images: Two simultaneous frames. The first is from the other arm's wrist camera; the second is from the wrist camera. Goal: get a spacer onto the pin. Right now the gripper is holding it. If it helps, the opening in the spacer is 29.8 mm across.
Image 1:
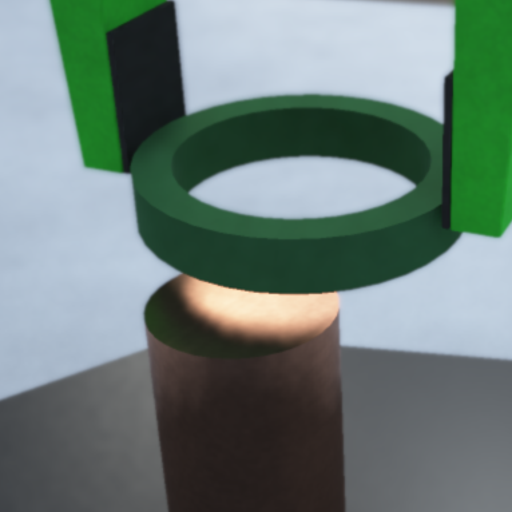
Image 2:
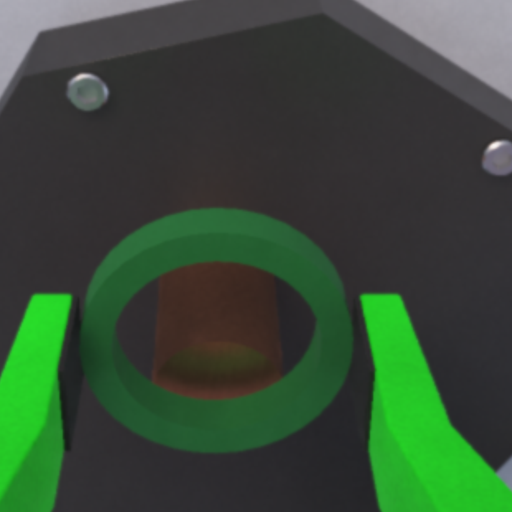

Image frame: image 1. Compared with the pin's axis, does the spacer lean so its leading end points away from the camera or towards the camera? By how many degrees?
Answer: 1.2° away

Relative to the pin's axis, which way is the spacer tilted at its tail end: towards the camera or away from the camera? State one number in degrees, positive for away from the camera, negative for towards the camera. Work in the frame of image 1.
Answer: -1.2

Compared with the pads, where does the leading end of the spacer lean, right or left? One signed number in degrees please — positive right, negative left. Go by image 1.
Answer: -1.2

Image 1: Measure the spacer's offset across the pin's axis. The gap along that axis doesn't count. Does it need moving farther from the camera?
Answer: No.

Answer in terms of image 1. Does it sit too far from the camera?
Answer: Yes.

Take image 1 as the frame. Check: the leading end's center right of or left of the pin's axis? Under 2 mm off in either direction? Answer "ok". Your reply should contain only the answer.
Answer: Right

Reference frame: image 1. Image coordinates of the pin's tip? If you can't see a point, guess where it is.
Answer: [242, 305]

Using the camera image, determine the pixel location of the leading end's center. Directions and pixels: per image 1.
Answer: [304, 210]

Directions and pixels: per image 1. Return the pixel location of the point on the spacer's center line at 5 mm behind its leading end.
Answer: [302, 172]

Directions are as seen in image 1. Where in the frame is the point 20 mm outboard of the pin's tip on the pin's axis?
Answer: [228, 133]

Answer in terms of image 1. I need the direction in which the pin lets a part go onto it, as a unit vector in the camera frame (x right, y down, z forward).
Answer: [0.00, 0.86, 0.51]

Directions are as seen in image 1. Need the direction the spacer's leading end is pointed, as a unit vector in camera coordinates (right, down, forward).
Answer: [-0.01, 0.85, 0.53]

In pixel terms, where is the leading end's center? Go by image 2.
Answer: [215, 321]

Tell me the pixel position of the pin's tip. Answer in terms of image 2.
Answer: [218, 395]

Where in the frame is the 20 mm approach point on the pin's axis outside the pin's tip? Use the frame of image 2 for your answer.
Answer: [219, 486]

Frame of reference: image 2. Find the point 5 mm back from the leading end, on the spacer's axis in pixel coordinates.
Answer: [216, 341]

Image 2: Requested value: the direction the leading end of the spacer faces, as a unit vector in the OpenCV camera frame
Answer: [-0.02, -0.49, 0.87]

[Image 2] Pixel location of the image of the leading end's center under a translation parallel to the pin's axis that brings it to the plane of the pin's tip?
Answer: [215, 307]

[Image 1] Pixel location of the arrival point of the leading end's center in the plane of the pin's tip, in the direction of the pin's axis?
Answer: [305, 237]
